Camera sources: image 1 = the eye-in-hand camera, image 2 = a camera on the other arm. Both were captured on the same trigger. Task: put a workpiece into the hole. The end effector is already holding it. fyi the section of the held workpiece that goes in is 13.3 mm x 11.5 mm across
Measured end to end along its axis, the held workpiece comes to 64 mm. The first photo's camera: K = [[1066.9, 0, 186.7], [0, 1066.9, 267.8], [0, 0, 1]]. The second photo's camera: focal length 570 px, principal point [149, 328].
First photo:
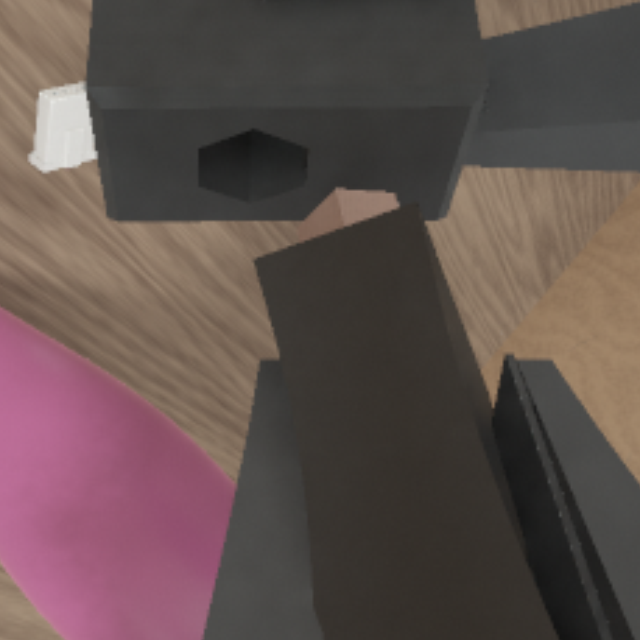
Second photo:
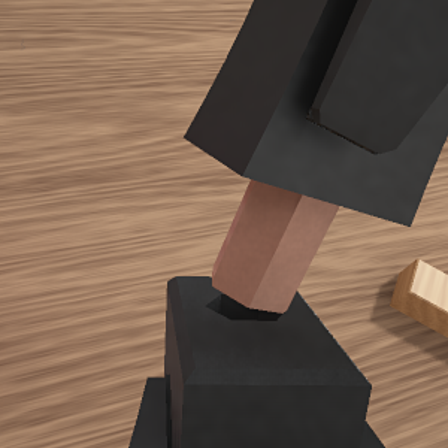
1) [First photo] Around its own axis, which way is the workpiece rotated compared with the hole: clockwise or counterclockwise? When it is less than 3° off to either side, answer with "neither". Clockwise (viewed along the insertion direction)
Counterclockwise

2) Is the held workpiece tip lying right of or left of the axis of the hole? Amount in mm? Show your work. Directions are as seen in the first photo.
Leading end at [353, 229], hole at [252, 168]
Gap along the axis ≈ 6.7 mm
Pushed straight in, it lands at [349, 181]
Its miss has a component of 96.7 px right
Scale that way ≈ 8.65 px/mm
Offset = 96.7 / 8.65 = 11.2 mm
So: 11.2 mm right

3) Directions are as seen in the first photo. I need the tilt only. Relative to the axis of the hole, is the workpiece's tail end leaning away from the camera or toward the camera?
Toward

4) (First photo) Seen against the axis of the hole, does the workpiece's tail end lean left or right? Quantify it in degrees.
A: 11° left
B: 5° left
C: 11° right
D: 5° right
D

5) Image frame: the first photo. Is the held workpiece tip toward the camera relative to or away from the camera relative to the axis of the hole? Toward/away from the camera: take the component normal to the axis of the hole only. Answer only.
Away

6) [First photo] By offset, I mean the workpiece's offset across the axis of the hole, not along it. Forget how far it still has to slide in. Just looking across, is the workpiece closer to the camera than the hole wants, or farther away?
farther away
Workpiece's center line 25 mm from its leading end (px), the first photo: [393, 389]
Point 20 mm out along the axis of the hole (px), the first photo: [255, 320]
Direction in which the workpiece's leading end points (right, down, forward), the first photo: [-0.03, -0.65, 0.76]
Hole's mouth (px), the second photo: [247, 306]
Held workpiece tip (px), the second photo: [246, 292]
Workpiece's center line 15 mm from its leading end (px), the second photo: [291, 196]
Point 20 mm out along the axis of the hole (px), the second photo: [258, 187]
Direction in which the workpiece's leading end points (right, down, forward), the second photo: [-0.34, 0.84, 0.42]
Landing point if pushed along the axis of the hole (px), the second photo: [242, 333]
